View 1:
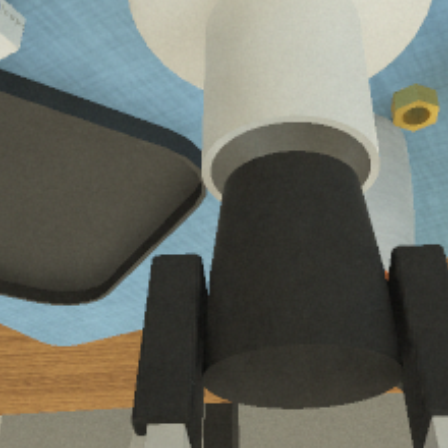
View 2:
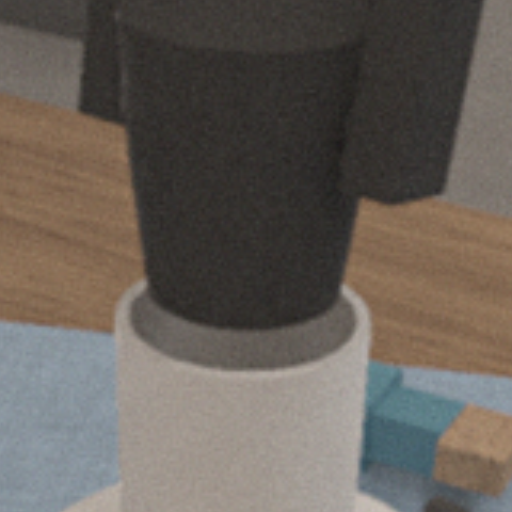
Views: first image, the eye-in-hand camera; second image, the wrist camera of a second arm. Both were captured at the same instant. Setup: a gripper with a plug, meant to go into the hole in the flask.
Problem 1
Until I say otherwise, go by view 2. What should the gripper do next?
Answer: It's lined up and straight, so slide it straight in.
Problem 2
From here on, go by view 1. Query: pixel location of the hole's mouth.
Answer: (290, 172)
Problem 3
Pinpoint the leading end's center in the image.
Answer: (291, 192)
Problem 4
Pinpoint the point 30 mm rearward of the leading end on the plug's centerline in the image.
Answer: (300, 348)
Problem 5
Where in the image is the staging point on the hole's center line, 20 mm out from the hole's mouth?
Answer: (295, 268)
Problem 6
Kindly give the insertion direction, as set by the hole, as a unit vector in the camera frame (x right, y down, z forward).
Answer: [-0.01, -0.84, 0.54]
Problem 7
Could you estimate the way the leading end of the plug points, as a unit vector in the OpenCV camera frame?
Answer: [-0.01, -0.84, 0.54]
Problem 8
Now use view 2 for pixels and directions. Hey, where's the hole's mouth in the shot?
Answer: (243, 314)
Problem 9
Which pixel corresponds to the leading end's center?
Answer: (244, 284)
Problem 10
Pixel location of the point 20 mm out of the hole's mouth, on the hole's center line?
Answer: (247, 169)
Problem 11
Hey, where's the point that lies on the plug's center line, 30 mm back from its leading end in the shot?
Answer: (251, 53)
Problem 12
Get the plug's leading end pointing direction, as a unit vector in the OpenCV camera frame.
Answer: [-0.03, 0.82, 0.57]
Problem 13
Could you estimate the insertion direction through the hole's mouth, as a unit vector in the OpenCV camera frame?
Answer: [-0.03, 0.82, 0.57]
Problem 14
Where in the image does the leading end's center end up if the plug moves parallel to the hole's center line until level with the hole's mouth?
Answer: (243, 314)
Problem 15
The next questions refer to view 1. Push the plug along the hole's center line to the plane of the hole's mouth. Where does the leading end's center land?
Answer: (290, 172)
